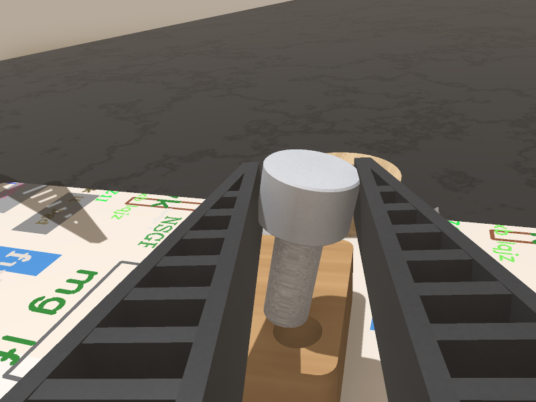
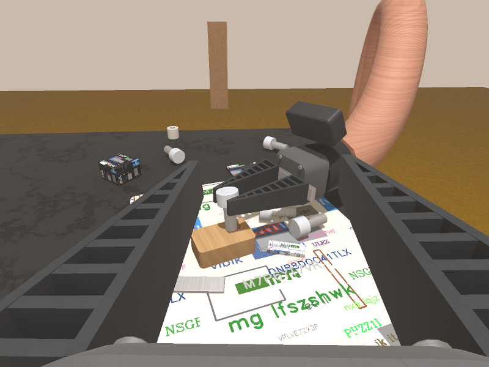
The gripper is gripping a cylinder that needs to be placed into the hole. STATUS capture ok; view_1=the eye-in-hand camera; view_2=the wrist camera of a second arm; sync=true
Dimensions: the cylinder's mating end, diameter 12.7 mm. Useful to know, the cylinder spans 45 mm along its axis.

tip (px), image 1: (285, 311)
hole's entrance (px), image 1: (297, 330)
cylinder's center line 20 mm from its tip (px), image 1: (296, 253)
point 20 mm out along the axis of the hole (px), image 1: (294, 269)
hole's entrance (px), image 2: (234, 226)
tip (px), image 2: (231, 228)
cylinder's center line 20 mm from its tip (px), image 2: (229, 211)
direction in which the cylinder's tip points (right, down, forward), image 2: [0.09, 0.93, 0.35]
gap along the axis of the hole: 1.4 mm
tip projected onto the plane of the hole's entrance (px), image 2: (231, 229)
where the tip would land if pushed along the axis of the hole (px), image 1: (286, 315)
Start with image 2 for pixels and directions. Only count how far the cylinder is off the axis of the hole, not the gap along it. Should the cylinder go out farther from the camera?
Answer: Yes
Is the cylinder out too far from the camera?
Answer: No
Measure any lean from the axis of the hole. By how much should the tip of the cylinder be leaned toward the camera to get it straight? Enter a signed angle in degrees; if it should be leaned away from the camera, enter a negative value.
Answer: -10°
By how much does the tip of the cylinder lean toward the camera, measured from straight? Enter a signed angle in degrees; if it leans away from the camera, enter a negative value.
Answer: 10°
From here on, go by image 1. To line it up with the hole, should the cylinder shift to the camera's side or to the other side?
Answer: the camera's side
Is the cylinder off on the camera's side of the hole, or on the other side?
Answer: the other side
